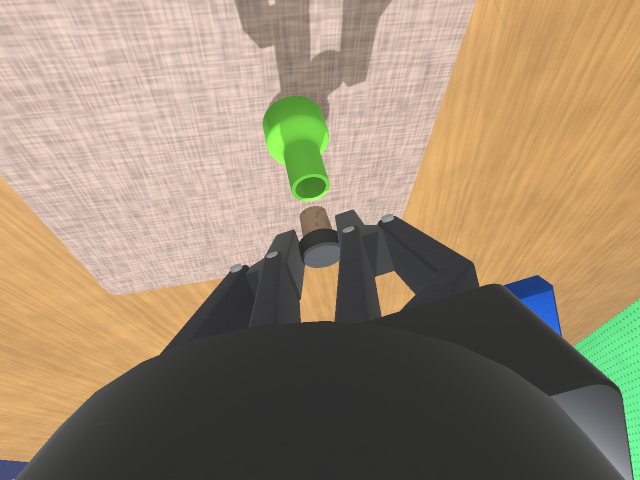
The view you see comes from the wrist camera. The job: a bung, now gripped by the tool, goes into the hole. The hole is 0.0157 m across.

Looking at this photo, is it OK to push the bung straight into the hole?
No. Shift the bung 2.4 mm to the right and 5.5 mm toward the viewer. Then push it straight in.
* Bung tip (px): (312, 214)
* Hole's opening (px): (310, 188)
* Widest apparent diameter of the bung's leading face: 27 px
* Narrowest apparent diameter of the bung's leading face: 16 px
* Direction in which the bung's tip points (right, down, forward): [-0.21, -0.81, 0.55]
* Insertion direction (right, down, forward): [-0.21, -0.81, 0.55]
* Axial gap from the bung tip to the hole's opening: 12.5 mm
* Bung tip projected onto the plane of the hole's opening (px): (308, 196)
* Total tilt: 0°
